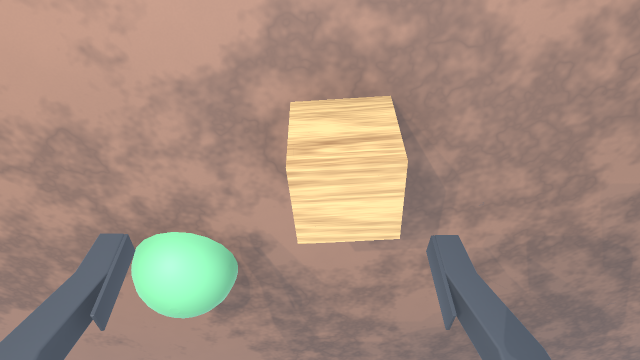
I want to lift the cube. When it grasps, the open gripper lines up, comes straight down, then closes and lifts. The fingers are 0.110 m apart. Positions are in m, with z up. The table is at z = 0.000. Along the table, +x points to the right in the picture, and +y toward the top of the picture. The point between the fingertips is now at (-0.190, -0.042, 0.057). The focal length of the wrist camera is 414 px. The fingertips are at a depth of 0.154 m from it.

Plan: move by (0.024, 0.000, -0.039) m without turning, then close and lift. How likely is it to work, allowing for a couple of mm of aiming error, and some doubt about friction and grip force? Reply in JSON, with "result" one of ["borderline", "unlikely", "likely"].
{"result": "likely"}
